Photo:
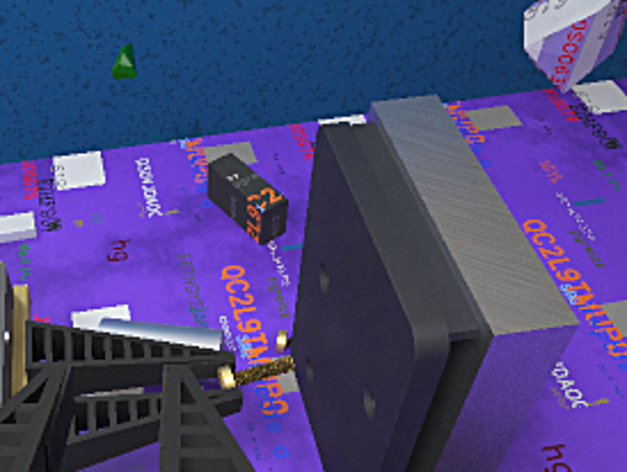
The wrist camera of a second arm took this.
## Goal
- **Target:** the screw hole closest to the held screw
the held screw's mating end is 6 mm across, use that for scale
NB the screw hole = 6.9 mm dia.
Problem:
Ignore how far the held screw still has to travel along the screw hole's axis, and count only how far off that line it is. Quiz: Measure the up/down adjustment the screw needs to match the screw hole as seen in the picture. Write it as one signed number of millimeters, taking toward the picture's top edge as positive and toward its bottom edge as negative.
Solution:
-3.7 mm
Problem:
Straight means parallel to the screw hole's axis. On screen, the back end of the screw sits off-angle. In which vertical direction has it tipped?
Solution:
Down
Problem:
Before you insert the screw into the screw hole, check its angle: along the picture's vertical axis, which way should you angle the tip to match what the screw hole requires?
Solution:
Down
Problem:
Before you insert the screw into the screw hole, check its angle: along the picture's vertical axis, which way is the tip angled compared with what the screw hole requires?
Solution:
Up
